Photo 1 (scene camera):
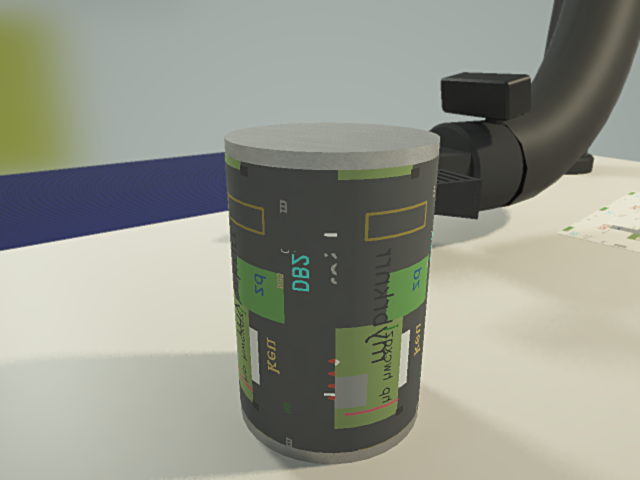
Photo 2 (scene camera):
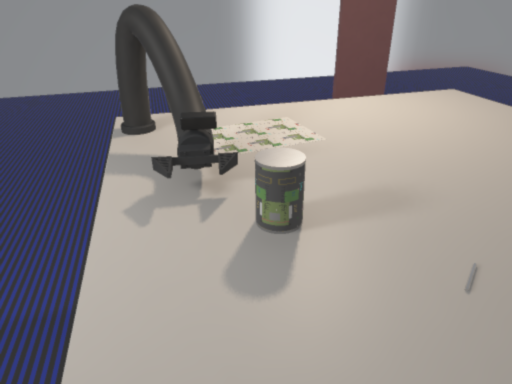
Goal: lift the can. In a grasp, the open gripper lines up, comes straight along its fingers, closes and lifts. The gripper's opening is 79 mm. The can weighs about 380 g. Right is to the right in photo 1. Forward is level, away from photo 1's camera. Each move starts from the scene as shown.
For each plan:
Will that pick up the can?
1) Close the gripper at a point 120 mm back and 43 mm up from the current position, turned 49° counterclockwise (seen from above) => No
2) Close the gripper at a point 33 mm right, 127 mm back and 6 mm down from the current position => No
